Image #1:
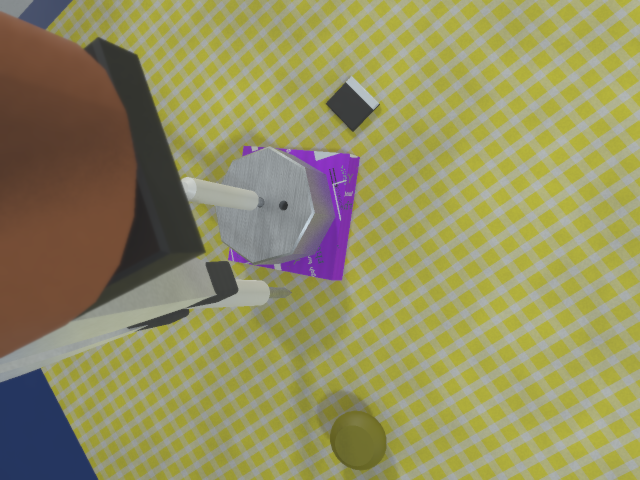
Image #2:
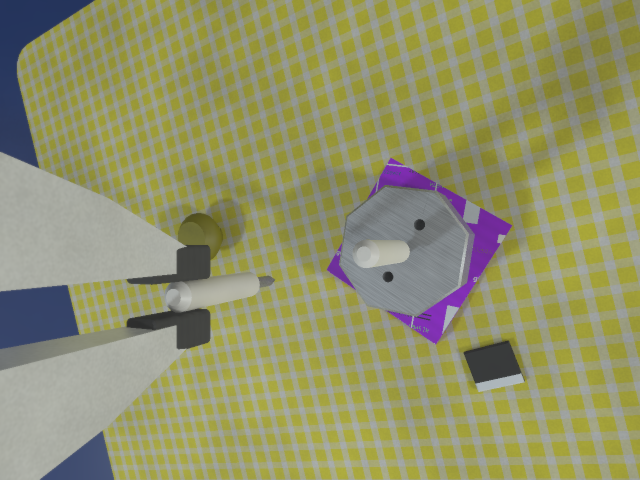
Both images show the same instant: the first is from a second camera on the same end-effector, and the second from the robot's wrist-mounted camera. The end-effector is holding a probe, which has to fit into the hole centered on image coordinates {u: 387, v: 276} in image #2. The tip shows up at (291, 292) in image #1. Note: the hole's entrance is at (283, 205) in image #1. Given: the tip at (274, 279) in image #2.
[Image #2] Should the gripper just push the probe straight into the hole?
No. Tilt the probe's rear end 4° to the far side, pivoting on its tip. Move the probe 7.0 mm toward the bottom of the picture and 38.5 mm to the near side. Then slide it straight in.
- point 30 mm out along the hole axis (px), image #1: (244, 198)
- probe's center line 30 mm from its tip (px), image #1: (245, 293)
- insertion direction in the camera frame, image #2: [0.38, 0.00, 0.92]
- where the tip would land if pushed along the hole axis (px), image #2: (298, 276)
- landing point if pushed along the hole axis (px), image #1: (315, 289)
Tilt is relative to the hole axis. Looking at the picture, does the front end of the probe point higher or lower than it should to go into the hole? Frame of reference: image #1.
lower
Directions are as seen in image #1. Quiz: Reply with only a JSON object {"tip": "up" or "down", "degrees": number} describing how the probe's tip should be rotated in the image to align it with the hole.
{"tip": "up", "degrees": 3}
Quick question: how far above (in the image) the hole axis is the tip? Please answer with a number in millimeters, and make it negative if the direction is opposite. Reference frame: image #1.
-35.2
